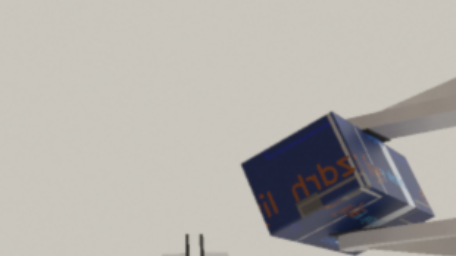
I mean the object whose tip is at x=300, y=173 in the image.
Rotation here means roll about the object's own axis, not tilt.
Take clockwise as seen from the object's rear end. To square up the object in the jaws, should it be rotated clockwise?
No

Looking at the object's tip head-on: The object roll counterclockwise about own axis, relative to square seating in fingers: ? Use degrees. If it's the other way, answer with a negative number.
18.5

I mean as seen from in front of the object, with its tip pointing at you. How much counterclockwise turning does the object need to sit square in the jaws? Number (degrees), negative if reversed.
-18.5

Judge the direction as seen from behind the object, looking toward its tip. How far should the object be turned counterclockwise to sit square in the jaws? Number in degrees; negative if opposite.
18.5
